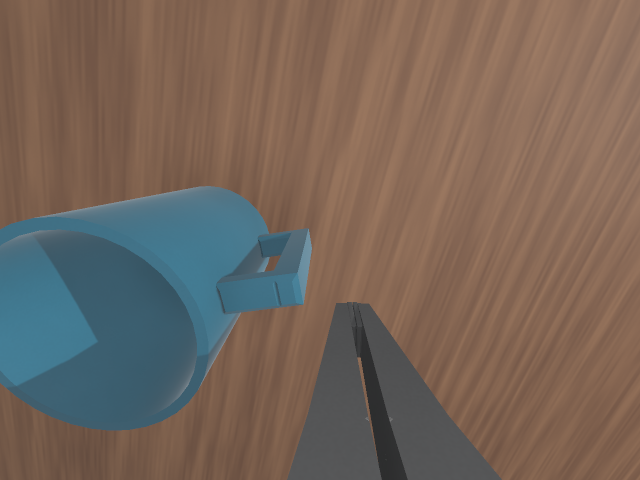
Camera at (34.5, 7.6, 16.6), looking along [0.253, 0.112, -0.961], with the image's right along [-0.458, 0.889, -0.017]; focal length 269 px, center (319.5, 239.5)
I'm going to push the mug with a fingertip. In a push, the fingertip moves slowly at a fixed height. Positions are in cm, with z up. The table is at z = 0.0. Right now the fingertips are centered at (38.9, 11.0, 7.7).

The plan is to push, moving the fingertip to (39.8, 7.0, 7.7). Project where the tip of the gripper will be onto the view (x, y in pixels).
(244, 288)

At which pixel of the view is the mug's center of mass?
(192, 266)

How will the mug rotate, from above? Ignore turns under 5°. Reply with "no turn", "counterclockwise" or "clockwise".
counterclockwise
